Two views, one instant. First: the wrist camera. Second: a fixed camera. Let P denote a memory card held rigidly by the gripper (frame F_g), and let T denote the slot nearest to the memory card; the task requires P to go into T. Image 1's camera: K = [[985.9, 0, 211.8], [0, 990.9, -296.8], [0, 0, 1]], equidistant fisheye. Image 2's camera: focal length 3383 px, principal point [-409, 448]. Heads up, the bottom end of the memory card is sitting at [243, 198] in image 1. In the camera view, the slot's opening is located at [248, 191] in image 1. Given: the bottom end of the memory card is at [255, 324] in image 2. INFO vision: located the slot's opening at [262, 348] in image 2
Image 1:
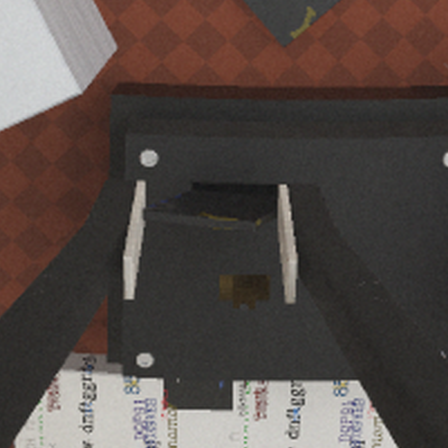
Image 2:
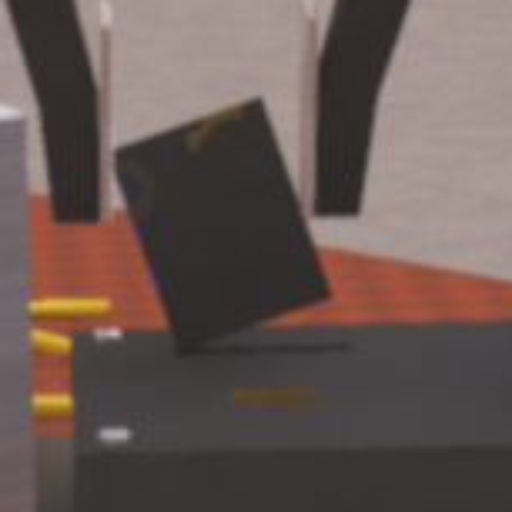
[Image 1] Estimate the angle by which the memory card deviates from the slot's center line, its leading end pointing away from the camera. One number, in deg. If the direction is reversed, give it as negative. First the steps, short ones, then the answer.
Leading end at [243, 198]
30 mm back along its center line: [198, 219]
If it were straight, that would be at [246, 240]
The difference has a component of 21.4 px nearer to the camera
At about 4.63 px/mm, that's 21.4 / 4.63 = 4.6 mm
Its tail end leans asin(4.6 / 30) = 9° that way, so its leading end points further from the camera
Answer: 9
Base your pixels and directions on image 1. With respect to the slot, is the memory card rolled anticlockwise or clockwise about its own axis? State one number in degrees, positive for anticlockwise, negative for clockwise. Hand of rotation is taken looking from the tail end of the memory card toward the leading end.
0
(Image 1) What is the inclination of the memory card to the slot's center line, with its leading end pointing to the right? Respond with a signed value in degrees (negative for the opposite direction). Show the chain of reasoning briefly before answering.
Leading end at [243, 198]
30 mm back along its center line: [198, 219]
If it were straight, that would be at [246, 240]
The difference has a component of 46.1 px to the left
At about 5.09 px/mm, that's 46.1 / 5.09 = 9.1 mm
Its tail end leans asin(9.1 / 30) = 18° that way, so its leading end points to the right
Answer: 18
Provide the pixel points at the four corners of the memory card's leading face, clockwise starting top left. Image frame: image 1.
[193, 189], [295, 197], [294, 206], [193, 198]
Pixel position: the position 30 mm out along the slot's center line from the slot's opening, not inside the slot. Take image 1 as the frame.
[251, 232]
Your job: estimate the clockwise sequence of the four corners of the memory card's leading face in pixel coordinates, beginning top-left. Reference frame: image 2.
[177, 350], [332, 296], [333, 298], [177, 352]
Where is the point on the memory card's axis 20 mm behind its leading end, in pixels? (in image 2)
[210, 199]
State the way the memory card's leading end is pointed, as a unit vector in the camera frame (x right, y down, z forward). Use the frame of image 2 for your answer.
[0.35, 0.93, 0.12]
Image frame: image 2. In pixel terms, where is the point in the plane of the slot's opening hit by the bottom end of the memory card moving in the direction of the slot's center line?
[255, 350]
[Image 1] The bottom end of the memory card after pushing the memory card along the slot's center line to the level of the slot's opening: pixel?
[243, 193]
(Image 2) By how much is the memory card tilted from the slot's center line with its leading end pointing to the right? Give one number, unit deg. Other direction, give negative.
19
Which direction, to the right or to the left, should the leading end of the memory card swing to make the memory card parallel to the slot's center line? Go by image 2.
left
